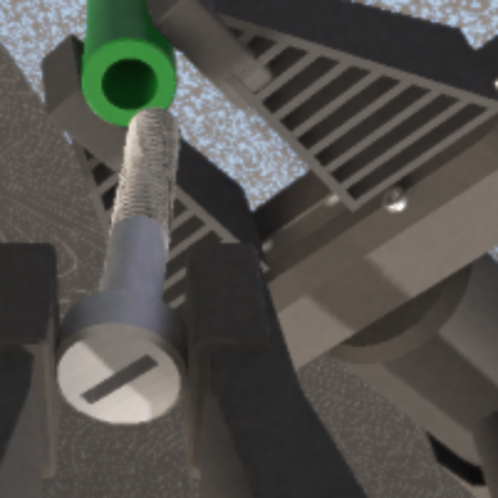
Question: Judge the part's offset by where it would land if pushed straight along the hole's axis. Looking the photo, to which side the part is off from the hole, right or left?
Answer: Right
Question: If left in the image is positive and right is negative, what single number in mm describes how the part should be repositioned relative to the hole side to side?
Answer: +3.7 mm
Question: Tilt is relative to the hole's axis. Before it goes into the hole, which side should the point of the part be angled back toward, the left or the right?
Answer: It should be angled back toward the left.
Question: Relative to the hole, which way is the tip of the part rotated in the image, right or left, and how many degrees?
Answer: Right, 6 degrees
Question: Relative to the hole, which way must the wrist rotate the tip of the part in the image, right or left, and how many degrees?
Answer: Left, 6 degrees
